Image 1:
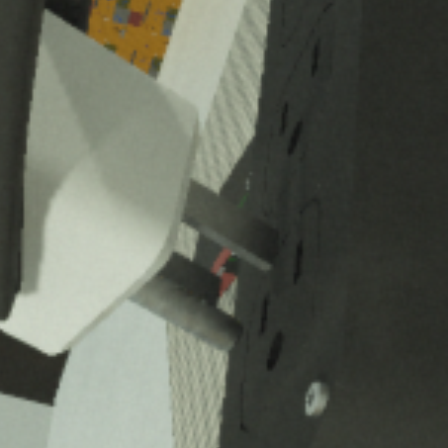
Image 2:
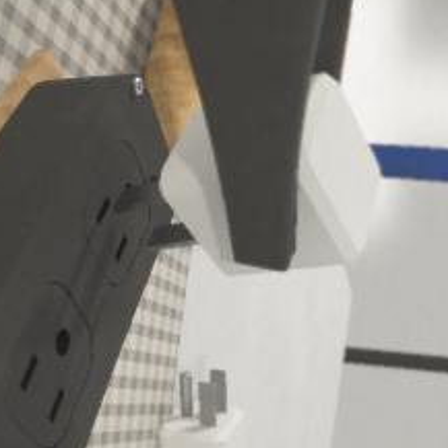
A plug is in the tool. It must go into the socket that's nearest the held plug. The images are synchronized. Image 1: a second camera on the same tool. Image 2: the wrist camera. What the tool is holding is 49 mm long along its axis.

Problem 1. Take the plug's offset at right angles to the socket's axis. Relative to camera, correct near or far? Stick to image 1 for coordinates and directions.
Far
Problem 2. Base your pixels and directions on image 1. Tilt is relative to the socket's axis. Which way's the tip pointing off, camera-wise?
Away from the camera.
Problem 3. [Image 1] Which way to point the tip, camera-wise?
Toward the camera.
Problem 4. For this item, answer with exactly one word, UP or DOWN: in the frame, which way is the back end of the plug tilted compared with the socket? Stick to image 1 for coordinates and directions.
UP
